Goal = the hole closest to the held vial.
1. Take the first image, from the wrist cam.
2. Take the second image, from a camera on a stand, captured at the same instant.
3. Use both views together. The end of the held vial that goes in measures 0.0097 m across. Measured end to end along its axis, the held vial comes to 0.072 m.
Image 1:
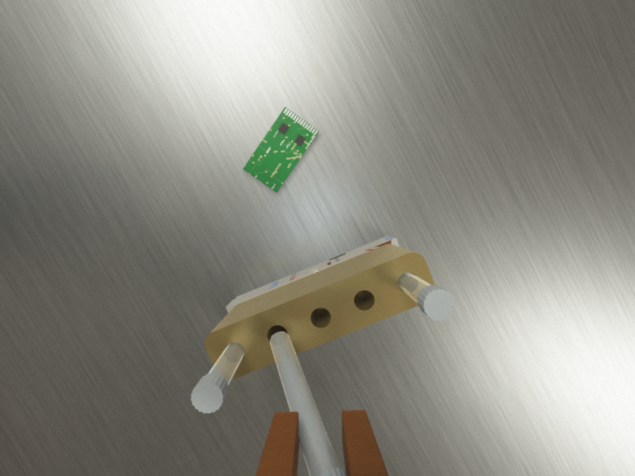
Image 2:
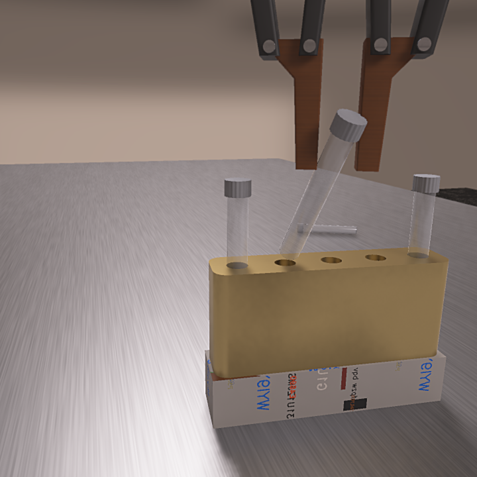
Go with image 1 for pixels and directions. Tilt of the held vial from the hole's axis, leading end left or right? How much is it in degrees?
Left, 25 degrees

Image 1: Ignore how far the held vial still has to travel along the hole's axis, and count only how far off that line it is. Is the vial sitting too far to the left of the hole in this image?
No

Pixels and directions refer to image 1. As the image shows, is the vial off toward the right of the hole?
Yes

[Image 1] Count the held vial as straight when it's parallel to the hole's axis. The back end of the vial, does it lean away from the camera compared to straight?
Yes
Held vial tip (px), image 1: (279, 338)
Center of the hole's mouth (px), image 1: (277, 335)
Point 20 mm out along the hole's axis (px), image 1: (272, 352)
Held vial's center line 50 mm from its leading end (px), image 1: (312, 435)
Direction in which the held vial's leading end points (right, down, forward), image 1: [-0.34, -0.41, 0.85]
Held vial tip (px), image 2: (288, 253)
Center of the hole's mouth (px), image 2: (285, 262)
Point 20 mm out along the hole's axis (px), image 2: (286, 221)
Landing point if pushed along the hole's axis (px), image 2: (288, 262)
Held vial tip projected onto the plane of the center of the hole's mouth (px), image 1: (280, 335)
